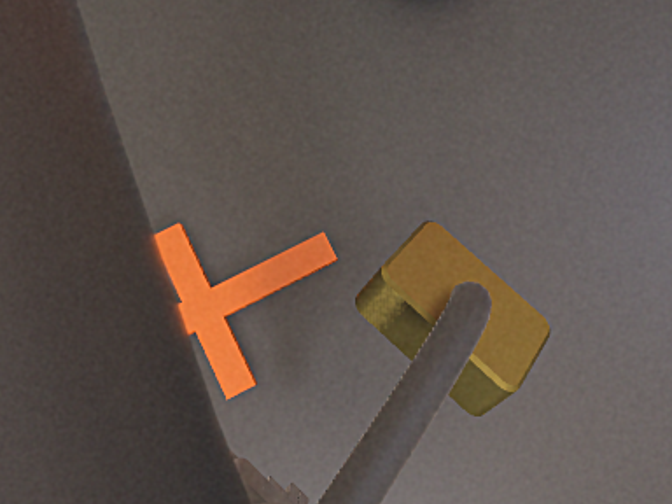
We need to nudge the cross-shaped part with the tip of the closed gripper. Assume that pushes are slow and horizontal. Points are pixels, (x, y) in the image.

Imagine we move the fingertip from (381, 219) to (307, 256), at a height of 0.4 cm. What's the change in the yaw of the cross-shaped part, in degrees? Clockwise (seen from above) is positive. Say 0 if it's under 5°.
0
